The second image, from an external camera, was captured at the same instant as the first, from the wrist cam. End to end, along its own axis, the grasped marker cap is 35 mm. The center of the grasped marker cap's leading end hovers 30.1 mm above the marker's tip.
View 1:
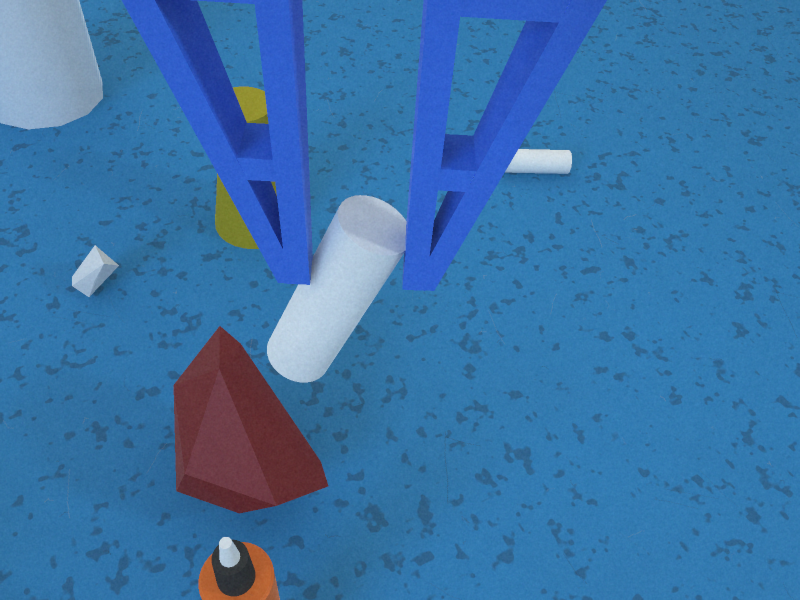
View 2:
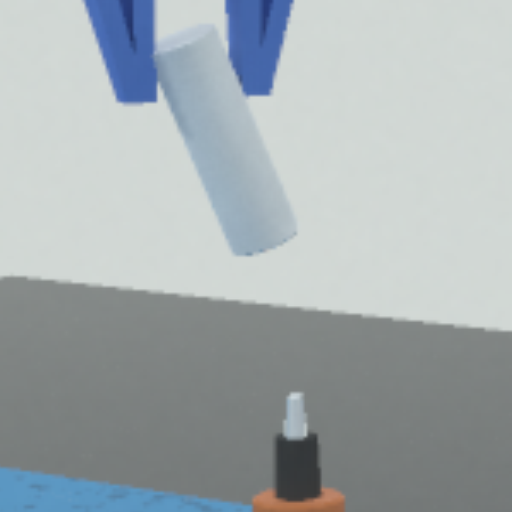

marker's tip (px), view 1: x=225, y=542
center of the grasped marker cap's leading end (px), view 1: x=297, y=355
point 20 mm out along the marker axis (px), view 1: x=210, y=493
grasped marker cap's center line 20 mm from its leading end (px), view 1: x=338, y=286
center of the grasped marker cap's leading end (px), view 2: x=266, y=240
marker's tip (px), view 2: x=294, y=395
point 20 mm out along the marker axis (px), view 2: x=290, y=277
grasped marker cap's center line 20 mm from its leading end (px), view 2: x=217, y=125
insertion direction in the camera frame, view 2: [0.01, 0.98, 0.20]
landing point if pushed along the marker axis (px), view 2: x=273, y=428
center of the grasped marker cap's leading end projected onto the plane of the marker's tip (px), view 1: x=305, y=442
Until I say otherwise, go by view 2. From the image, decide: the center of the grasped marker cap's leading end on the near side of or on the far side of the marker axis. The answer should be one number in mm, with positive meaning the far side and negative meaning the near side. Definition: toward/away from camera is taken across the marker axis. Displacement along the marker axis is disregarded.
-24.9
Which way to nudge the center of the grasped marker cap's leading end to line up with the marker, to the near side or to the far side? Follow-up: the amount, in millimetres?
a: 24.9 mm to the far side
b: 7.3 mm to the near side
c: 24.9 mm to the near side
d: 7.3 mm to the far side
a
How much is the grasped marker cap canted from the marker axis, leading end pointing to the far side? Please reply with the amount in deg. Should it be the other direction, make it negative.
8.1
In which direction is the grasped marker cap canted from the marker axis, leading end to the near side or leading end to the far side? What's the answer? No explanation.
far side
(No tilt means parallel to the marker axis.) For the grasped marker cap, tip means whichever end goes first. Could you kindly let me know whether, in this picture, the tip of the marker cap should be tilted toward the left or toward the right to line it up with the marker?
The tip should be tilted toward the left.
